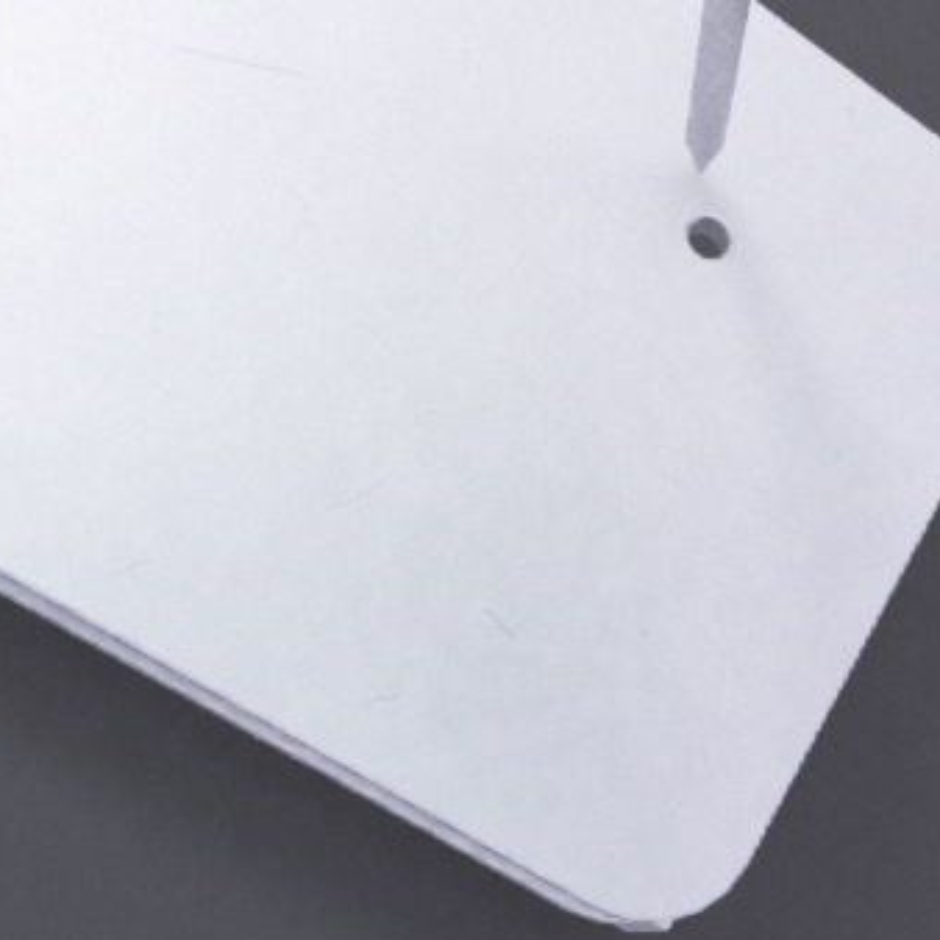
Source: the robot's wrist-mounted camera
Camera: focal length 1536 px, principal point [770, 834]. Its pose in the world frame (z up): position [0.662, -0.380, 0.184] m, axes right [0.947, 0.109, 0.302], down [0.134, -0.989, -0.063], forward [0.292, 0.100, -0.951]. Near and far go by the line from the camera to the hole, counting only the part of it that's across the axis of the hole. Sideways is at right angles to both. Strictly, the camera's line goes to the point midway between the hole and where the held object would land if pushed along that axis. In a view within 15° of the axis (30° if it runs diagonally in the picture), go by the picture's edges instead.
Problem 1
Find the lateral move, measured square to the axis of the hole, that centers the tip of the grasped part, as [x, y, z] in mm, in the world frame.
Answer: [2.0, -7.1, 0.0]
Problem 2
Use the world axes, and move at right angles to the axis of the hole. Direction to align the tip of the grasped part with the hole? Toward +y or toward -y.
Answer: -y
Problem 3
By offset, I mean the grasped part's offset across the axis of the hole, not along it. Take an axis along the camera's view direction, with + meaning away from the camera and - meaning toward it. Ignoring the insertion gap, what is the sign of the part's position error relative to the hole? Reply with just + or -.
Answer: +
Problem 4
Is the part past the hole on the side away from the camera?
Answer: Yes
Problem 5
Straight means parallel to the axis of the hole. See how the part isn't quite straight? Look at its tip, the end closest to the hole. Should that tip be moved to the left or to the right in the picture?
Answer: Left
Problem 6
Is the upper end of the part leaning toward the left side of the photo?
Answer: Yes
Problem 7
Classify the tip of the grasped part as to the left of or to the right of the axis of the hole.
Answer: Left
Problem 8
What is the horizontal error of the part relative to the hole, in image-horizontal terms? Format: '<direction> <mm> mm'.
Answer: left 4.5 mm
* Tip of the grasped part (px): [700, 169]
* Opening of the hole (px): [710, 236]
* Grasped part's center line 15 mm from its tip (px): [712, 92]
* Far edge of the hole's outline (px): [720, 219]
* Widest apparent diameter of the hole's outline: 45 px
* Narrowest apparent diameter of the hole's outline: 39 px
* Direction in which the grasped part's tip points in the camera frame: [-0.13, 0.09, 0.99]
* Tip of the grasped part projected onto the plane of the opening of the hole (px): [699, 170]
